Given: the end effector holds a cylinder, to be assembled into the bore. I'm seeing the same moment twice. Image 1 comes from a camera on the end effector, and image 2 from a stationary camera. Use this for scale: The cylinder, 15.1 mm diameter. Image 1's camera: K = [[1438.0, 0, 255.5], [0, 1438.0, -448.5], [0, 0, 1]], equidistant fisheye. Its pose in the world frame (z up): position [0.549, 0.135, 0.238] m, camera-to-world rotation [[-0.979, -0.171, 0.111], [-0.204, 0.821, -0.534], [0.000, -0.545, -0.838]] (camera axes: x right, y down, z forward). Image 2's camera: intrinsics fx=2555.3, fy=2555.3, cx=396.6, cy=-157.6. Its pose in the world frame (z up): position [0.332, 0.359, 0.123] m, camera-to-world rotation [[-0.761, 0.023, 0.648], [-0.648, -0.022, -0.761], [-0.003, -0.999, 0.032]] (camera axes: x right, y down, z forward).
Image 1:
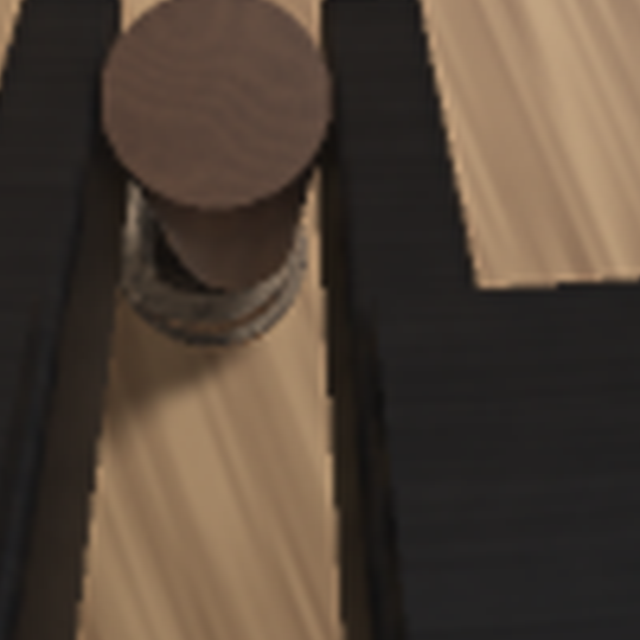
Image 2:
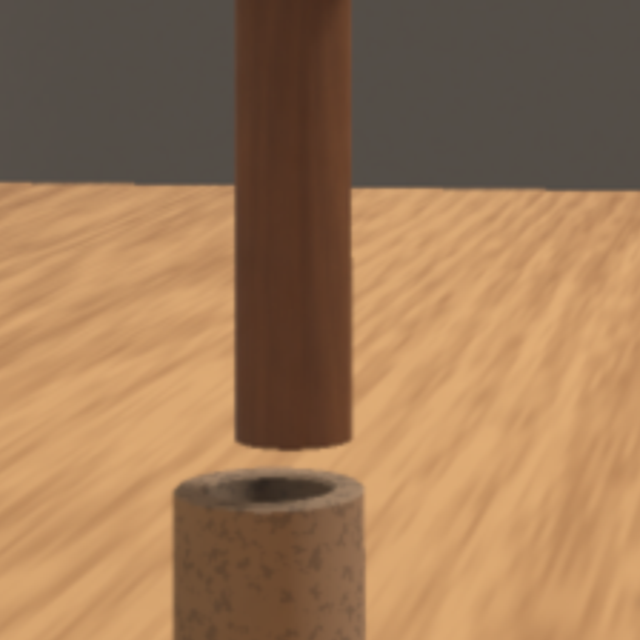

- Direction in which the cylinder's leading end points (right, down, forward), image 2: [0.00, 1.00, -0.03]
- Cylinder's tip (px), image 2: (293, 438)
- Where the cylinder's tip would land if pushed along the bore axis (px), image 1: (235, 236)
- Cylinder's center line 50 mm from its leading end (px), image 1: (226, 173)
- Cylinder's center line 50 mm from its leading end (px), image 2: (292, 47)
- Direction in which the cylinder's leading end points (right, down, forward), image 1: [0.00, 0.55, 0.84]
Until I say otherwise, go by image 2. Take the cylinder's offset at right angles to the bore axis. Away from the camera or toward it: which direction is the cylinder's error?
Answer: Toward the camera.
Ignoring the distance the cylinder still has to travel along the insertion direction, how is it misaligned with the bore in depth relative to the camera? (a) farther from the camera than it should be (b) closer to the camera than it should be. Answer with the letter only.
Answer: b
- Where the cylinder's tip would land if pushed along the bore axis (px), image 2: (293, 491)
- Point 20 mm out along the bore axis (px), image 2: (268, 331)
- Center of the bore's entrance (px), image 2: (269, 487)
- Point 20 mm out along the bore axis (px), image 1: (195, 212)
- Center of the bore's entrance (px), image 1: (202, 230)
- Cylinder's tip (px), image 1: (234, 230)
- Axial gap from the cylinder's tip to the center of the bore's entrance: 6.7 mm
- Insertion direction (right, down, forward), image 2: [0.00, 1.00, -0.03]
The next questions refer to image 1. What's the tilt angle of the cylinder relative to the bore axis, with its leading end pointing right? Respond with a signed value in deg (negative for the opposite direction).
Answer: 0
